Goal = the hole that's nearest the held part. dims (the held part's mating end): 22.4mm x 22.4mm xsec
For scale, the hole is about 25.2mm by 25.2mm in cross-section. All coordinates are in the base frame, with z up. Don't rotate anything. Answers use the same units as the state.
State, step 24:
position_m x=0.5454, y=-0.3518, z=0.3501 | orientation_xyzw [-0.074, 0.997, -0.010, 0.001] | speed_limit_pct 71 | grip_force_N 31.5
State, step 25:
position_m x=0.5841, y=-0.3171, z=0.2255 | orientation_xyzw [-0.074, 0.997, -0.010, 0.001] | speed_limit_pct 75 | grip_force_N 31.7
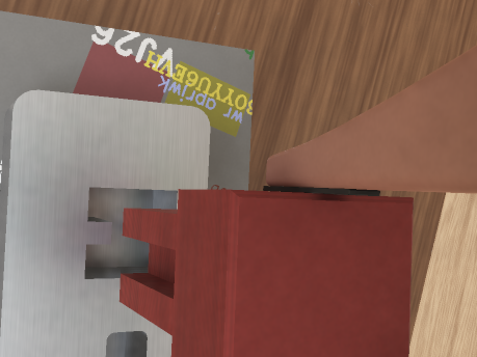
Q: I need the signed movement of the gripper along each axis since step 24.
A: x=0.0387, y=0.0347, z=-0.1246
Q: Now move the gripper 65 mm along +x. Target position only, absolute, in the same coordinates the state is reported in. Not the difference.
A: x=0.6491, y=-0.3171, z=0.2255
